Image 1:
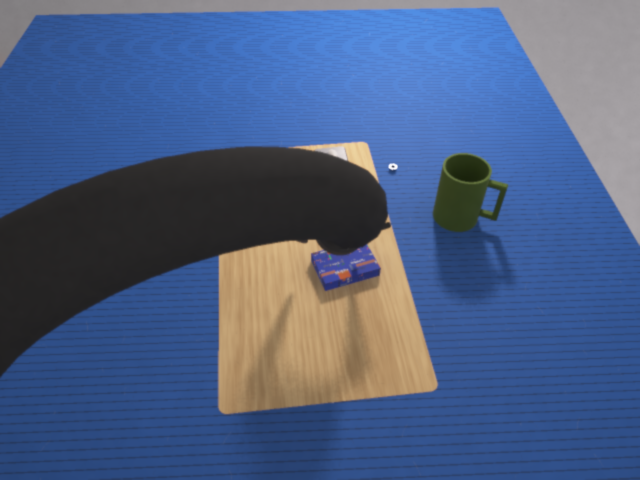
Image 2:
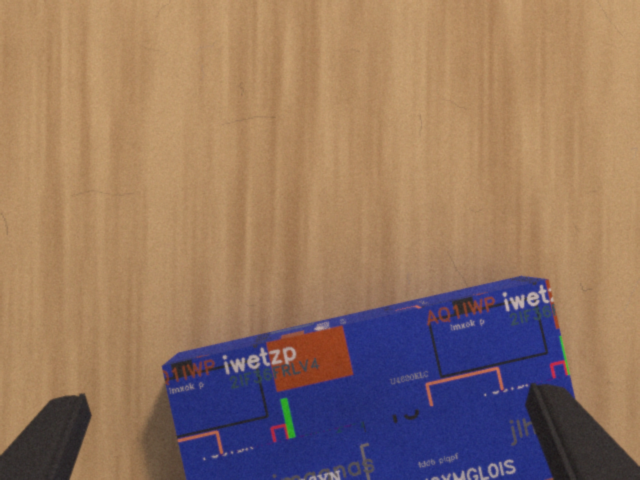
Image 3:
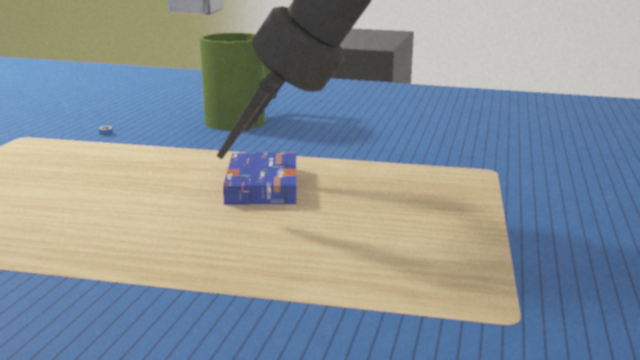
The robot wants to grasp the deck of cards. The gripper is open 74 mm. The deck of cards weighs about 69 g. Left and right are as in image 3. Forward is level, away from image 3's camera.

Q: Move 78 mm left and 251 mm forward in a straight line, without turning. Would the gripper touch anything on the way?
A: Yes.
